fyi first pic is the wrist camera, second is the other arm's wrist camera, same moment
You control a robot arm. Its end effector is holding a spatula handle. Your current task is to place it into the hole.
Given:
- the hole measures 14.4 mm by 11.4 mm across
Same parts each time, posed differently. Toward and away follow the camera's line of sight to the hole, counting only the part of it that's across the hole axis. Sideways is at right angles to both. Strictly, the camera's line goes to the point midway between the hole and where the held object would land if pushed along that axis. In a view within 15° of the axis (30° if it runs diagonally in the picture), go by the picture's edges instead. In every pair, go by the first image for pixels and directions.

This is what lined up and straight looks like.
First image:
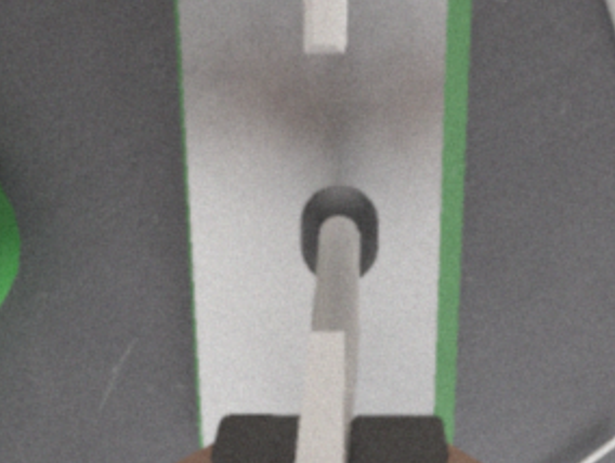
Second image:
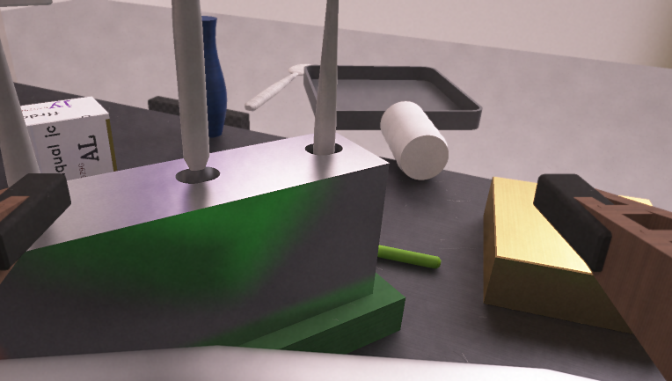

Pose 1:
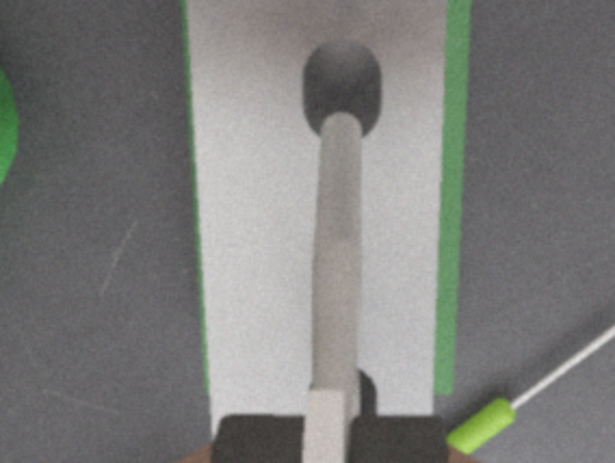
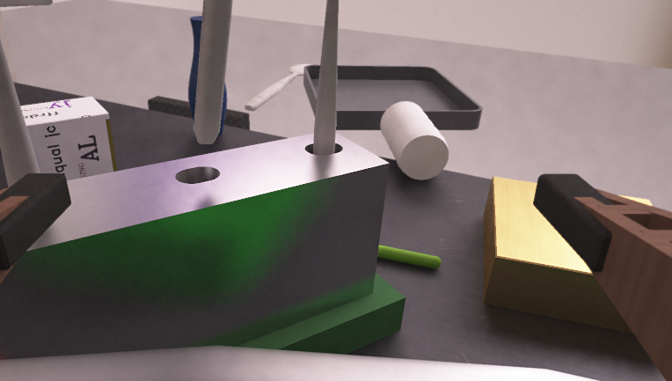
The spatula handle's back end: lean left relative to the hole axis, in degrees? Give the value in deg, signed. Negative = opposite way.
0
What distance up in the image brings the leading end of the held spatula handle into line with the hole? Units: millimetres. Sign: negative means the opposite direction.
3.3
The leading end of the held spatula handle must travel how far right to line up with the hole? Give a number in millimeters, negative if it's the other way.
0.0
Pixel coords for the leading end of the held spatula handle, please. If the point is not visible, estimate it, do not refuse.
(341, 132)
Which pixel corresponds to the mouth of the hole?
(342, 92)
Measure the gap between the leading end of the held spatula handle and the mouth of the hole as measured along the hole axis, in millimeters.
10.5 mm

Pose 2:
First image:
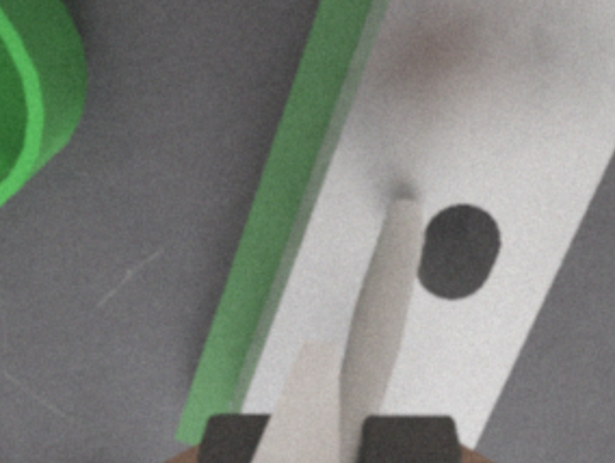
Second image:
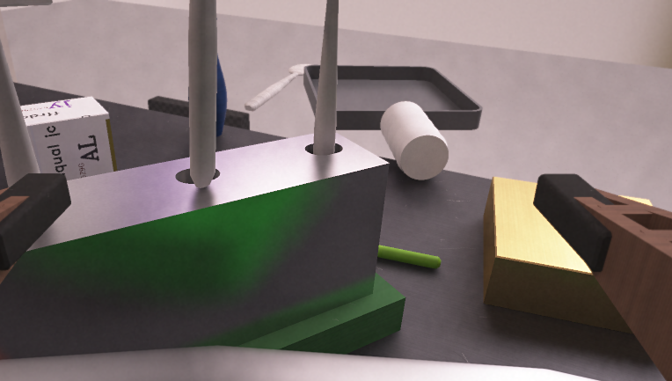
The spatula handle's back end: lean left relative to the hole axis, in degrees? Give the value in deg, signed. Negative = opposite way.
5
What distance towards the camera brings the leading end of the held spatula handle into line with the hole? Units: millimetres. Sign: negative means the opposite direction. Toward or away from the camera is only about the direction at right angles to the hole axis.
-5.8
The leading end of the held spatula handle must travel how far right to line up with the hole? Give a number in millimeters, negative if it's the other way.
6.5
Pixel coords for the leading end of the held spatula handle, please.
(406, 222)
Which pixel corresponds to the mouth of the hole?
(457, 252)
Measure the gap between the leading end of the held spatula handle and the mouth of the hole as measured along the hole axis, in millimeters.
0.8 mm

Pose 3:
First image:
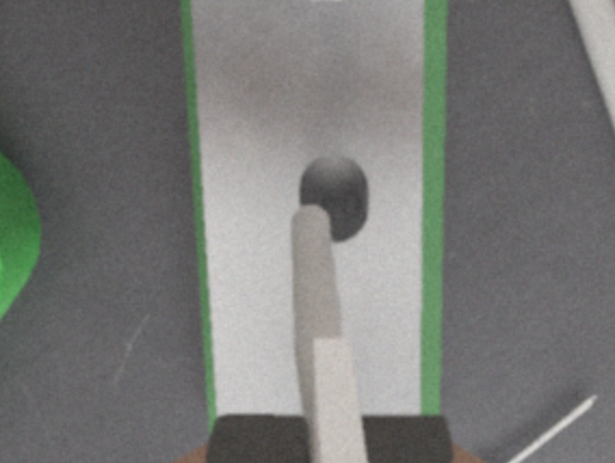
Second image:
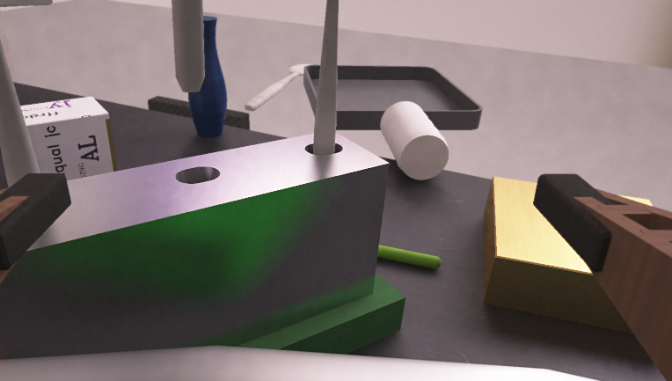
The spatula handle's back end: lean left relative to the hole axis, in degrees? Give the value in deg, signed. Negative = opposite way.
-2
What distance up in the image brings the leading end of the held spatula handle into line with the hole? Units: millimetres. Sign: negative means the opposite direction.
-1.5
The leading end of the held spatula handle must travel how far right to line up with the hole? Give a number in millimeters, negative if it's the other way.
3.4
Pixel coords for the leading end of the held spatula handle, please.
(309, 227)
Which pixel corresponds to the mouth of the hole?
(334, 199)
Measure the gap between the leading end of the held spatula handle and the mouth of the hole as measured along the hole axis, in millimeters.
28.6 mm

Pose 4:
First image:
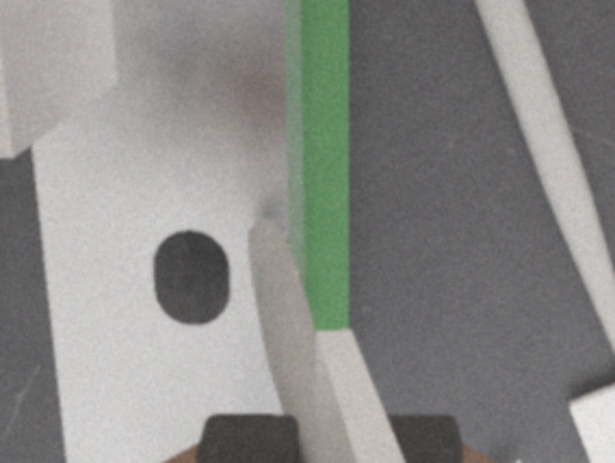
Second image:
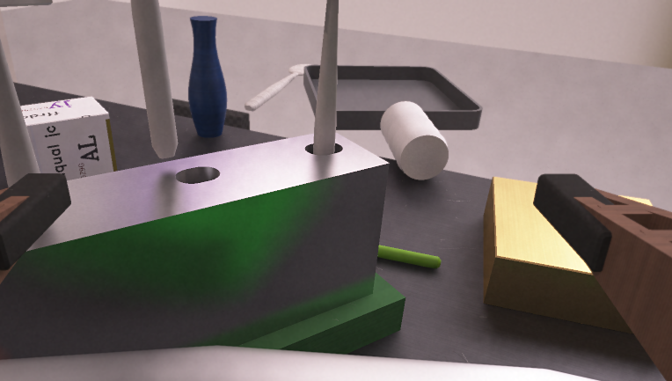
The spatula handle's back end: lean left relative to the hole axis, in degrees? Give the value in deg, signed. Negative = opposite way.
-7
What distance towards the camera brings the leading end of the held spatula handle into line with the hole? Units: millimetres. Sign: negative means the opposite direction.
-9.8
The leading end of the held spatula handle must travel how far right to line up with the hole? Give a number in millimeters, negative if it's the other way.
-8.1
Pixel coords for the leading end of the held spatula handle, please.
(265, 242)
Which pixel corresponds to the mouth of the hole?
(191, 278)
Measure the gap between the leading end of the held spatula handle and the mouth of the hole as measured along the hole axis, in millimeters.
3.2 mm
